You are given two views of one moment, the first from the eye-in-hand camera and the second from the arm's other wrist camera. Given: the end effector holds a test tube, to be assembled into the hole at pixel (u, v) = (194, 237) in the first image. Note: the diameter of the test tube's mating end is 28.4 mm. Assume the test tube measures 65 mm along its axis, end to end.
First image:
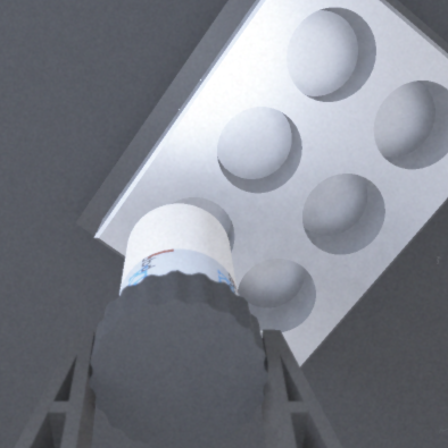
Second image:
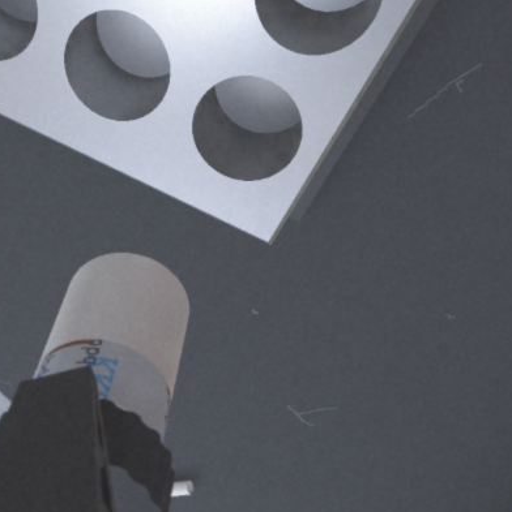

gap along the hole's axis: 71.1 mm
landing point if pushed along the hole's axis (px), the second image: x=199, y=153
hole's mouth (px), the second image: x=246, y=130
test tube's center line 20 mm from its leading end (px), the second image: x=112, y=357
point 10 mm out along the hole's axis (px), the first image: x=194, y=244
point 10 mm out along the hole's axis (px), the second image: x=238, y=148
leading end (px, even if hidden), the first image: x=178, y=251
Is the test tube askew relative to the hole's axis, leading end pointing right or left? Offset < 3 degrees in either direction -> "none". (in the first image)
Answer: none
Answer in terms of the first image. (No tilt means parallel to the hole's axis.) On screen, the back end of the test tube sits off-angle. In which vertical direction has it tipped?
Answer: Down
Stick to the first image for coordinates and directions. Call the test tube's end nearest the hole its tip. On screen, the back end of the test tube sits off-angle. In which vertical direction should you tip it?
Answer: Up
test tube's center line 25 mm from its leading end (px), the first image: x=178, y=291
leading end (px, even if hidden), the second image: x=128, y=303
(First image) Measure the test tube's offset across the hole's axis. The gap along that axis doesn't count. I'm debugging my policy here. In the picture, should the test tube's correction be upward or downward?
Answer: Downward
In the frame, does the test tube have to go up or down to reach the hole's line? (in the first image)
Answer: It has to go down in the frame.
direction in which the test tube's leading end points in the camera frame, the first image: [0.00, -0.48, 0.87]
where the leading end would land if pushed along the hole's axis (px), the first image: x=181, y=199
